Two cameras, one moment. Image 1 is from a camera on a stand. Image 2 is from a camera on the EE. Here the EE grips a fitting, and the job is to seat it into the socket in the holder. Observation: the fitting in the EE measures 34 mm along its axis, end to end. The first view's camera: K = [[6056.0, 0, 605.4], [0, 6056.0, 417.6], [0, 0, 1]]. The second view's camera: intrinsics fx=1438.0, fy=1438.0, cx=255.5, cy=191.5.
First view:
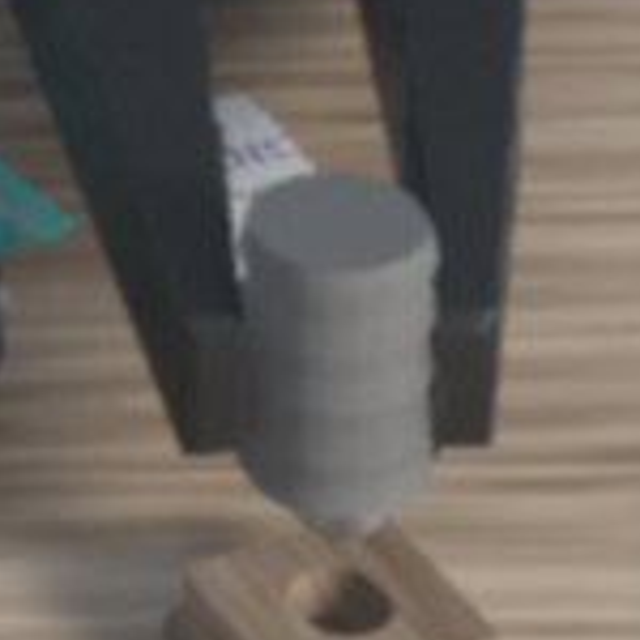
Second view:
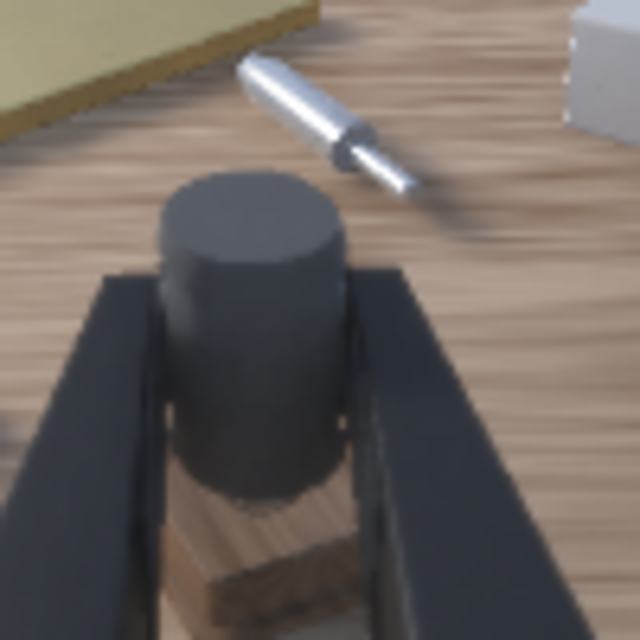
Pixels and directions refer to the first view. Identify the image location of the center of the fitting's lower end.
(334,509)

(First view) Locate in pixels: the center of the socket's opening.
(341,602)

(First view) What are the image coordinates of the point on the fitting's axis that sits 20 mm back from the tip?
(336,340)

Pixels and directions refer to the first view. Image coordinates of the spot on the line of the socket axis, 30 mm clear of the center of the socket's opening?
(344,346)

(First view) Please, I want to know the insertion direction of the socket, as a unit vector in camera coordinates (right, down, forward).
[-0.04, 0.83, 0.55]

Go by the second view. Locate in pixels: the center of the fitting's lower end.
(259,480)

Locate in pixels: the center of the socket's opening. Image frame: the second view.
(256,479)

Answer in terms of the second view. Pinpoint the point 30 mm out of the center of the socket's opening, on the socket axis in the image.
(249,259)

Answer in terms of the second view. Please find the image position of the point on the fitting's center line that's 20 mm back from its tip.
(254,328)

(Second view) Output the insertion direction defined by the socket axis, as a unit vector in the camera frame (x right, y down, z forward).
[0.03, 0.87, 0.49]

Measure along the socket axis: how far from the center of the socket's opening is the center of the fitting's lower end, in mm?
6.1 mm

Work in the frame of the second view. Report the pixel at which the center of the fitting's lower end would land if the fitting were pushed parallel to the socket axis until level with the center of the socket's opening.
(260,522)

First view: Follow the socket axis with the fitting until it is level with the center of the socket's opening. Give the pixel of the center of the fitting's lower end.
(333,560)

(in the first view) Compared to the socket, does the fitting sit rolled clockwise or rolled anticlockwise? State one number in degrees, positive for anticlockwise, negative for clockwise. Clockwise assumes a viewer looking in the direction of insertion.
0

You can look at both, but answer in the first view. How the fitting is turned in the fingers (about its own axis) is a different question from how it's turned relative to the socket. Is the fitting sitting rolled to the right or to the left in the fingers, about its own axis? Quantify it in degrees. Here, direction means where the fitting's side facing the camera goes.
24° right

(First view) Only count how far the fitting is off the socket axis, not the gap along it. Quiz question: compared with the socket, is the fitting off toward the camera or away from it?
Away from it

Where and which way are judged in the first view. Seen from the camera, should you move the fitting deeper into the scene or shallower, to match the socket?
Shallower

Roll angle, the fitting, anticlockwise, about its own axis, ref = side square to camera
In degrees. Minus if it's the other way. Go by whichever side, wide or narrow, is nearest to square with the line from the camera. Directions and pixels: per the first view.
29
